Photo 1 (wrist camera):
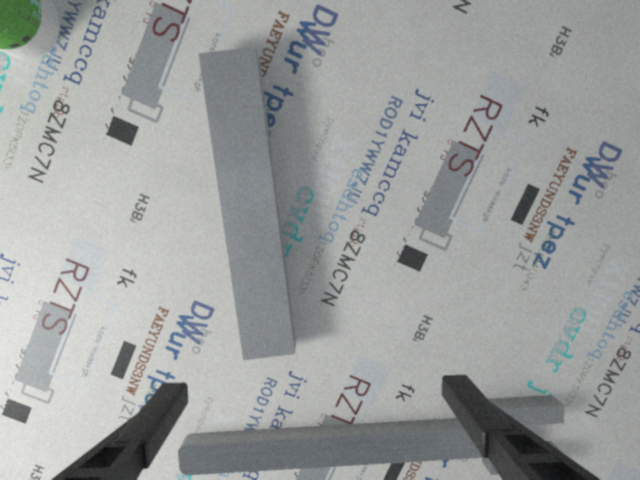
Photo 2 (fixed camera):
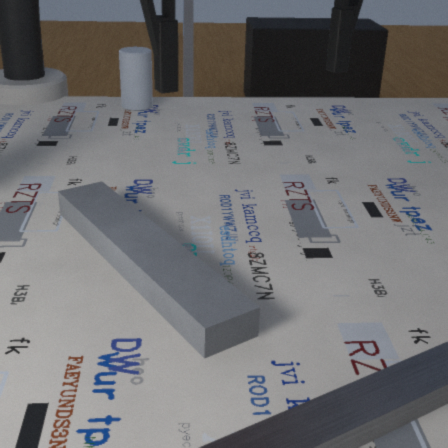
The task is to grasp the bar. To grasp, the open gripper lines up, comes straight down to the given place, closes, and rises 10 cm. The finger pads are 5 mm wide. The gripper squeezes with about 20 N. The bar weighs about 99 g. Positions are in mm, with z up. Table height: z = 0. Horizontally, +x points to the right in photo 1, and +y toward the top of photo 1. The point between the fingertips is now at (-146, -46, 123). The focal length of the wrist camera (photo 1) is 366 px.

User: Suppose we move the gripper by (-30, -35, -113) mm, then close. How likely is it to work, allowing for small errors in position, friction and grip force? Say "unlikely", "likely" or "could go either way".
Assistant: could go either way
